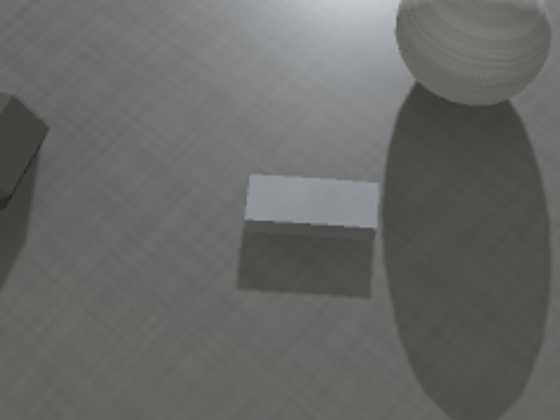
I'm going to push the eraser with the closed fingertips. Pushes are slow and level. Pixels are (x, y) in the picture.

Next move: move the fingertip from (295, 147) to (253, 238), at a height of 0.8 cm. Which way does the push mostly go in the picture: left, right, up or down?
down

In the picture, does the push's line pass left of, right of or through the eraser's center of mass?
Left of it

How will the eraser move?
It slides, and turns counterclockwise by about 55° (seen from above).
